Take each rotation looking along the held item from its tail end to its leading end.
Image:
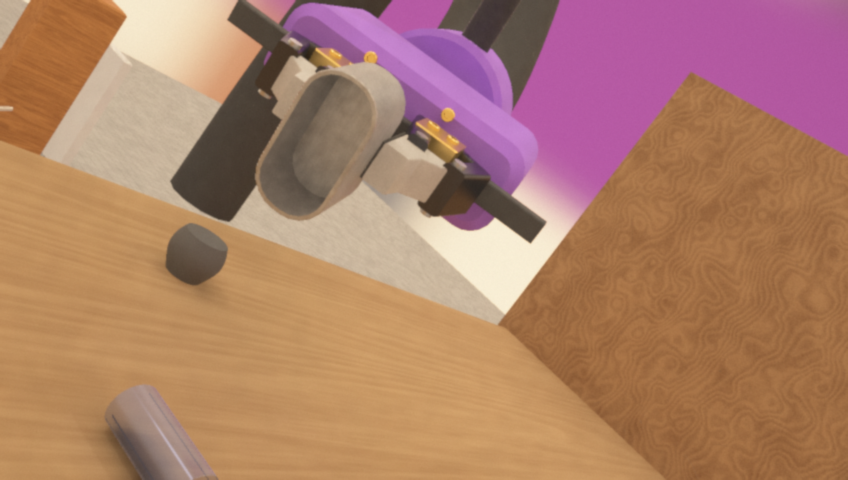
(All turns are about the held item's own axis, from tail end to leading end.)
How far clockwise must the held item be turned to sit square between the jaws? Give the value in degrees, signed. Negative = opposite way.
0.0
